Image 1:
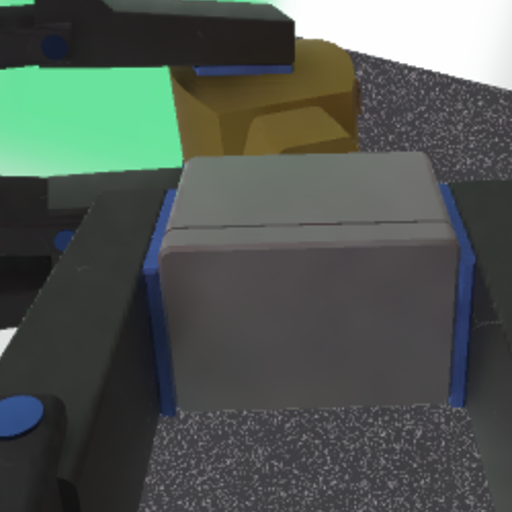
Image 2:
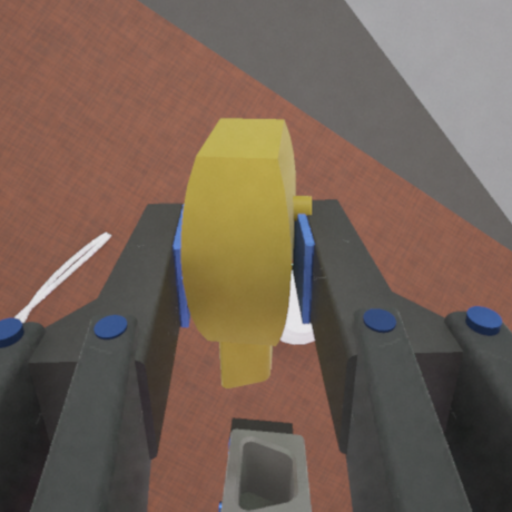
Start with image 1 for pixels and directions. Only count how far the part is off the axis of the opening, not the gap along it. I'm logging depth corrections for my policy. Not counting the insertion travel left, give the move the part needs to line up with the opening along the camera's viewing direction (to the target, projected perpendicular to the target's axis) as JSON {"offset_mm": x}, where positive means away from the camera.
{"offset_mm": -7}
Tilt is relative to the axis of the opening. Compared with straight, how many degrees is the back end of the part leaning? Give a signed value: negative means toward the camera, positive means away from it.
+3°
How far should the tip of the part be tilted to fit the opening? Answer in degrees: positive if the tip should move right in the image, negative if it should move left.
-16°
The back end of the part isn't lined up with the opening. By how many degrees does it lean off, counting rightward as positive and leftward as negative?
-16°
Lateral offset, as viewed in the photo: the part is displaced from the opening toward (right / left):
Right
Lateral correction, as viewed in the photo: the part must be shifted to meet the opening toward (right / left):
Left
